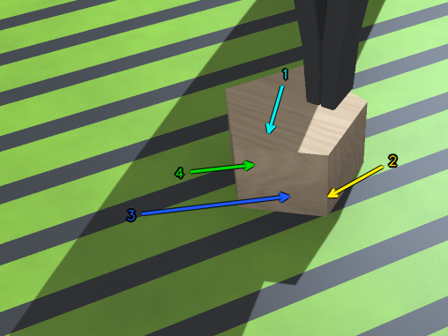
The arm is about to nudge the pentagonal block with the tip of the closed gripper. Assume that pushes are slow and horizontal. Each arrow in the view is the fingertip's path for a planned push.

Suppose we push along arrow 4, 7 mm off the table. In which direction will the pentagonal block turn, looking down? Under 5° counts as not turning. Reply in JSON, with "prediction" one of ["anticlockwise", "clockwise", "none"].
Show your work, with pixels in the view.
The push goes from [191, 171] to [252, 164].
In the view, it goes mostly right.
The center of mass is at [292, 141]. Projected to the push's height, it's at [292, 160].
The push's line passes through the center of mass.
Pushing right, through the center of mass, slides it with almost no turn.
Answer: {"prediction": "none"}
